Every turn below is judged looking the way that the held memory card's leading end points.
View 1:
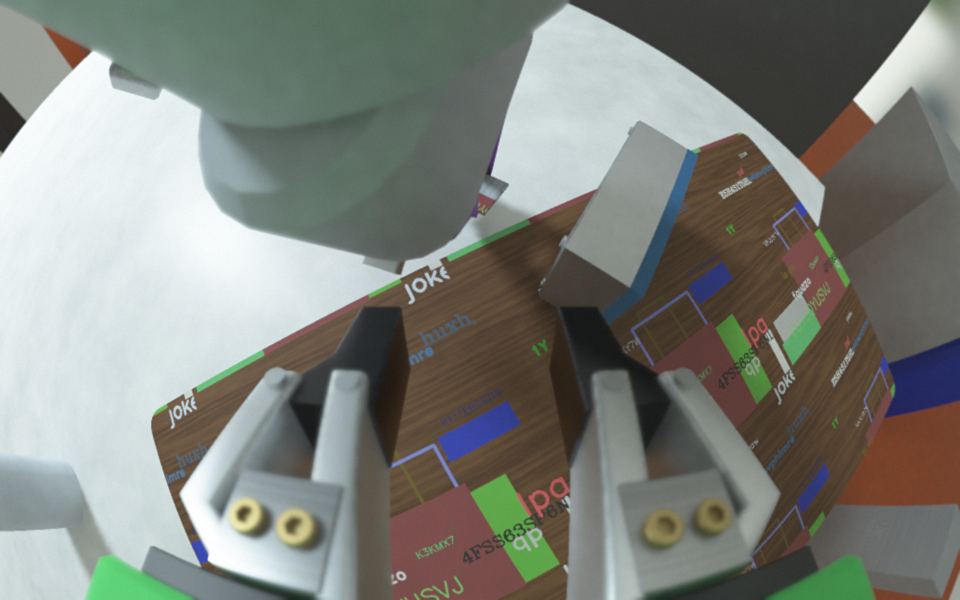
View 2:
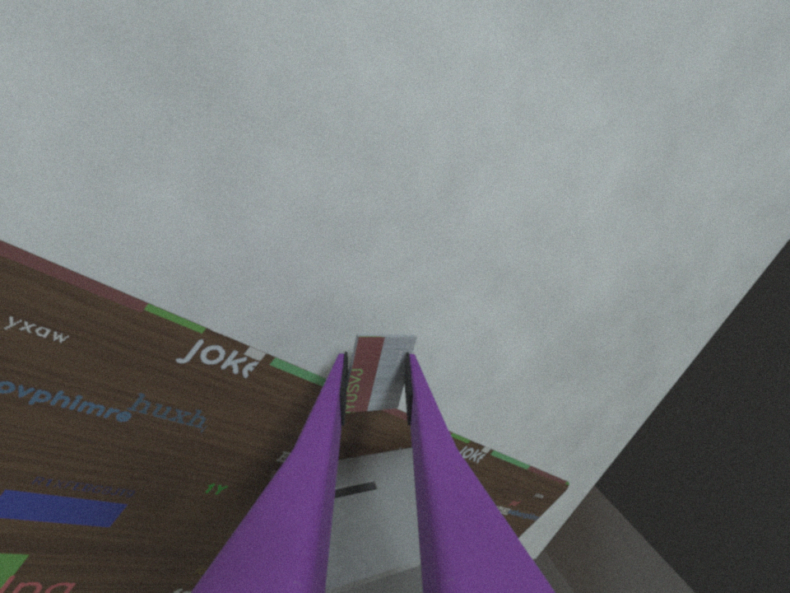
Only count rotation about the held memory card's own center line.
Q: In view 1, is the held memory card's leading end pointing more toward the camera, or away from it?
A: toward
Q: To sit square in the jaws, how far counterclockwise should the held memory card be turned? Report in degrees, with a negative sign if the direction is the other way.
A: -24
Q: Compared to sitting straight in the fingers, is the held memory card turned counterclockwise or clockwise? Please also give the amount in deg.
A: 24 degrees counterclockwise
